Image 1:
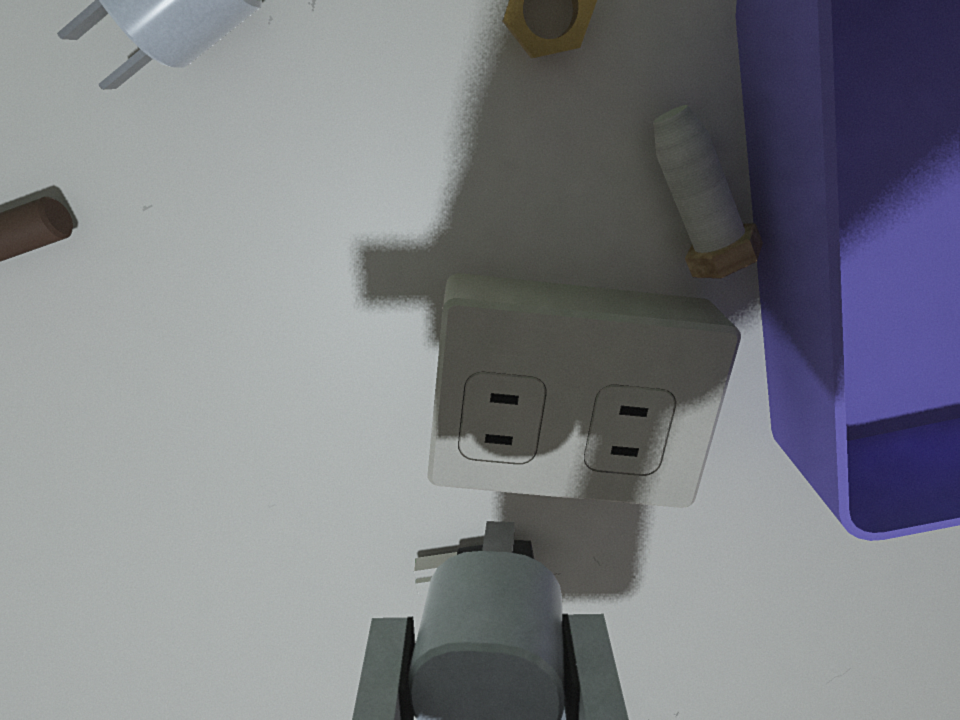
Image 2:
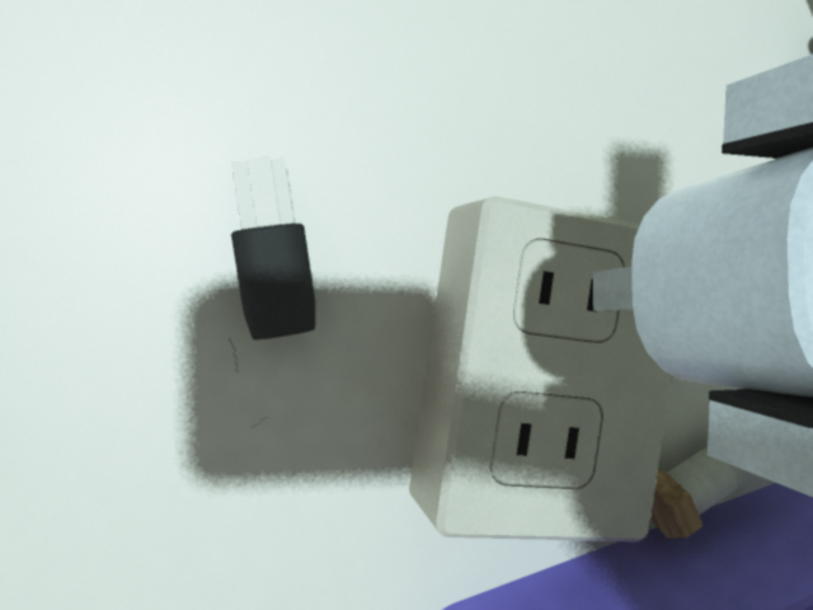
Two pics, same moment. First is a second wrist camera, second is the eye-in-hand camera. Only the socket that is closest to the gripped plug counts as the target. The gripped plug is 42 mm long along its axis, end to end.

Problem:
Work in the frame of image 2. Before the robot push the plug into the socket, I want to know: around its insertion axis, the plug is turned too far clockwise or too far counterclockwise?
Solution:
Too far counterclockwise
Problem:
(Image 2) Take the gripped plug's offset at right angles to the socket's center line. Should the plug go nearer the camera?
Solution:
No
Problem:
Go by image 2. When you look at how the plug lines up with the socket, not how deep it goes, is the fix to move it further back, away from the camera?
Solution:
Yes
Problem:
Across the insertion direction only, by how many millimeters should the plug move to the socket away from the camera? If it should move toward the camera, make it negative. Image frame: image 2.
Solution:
+12 mm
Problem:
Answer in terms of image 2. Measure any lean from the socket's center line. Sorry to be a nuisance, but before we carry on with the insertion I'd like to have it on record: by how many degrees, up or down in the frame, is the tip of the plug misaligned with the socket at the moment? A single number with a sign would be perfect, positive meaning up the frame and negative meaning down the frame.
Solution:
-5.6°
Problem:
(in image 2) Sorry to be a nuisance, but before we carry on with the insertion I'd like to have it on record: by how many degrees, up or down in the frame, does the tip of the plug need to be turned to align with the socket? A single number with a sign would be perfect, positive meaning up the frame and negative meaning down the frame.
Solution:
+5.6°
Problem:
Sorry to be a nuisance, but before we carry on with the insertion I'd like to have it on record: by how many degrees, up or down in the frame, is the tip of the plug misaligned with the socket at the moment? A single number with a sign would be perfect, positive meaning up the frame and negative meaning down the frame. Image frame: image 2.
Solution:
-5.6°
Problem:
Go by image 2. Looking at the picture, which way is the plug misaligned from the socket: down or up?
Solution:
Up
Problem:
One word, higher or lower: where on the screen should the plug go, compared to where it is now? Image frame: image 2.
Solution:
lower
